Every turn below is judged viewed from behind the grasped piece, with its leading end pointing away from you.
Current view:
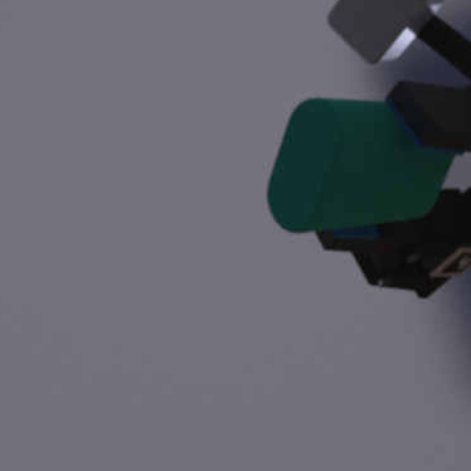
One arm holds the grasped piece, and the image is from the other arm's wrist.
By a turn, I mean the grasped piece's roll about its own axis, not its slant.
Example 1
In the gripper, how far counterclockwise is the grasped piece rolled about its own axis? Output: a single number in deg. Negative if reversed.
-22
